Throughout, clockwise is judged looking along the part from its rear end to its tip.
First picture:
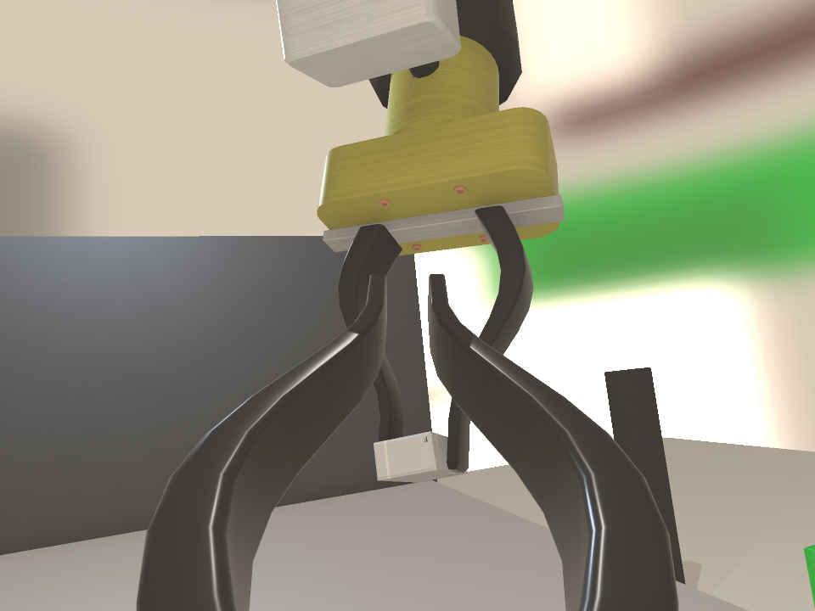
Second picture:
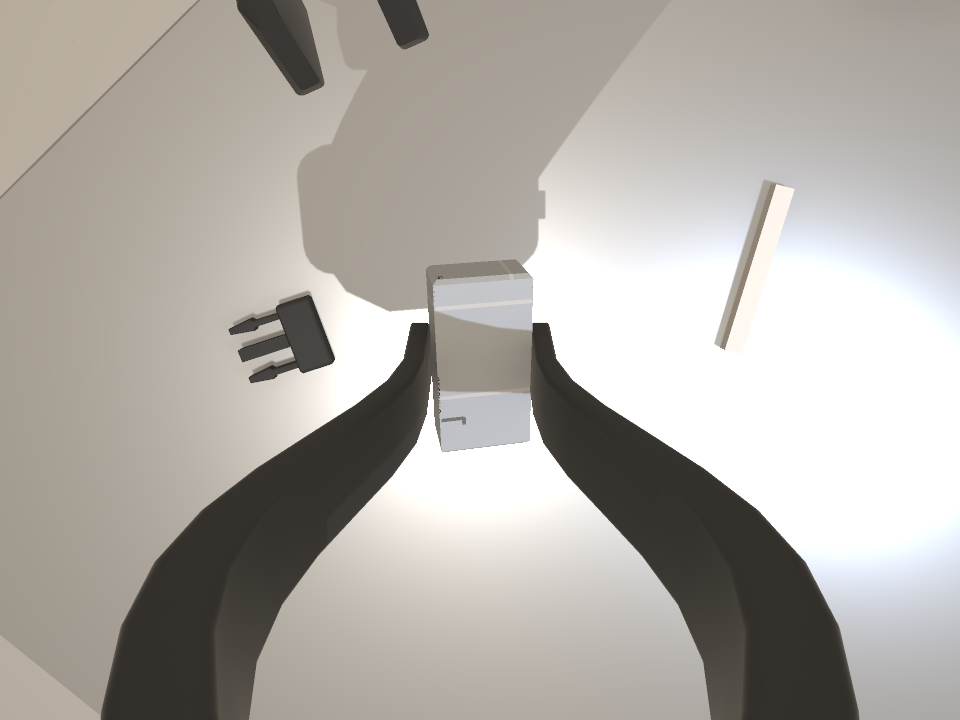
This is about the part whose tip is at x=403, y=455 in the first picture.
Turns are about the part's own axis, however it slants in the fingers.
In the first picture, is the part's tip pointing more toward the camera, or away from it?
toward
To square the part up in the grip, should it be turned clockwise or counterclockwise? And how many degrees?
11.0° counterclockwise
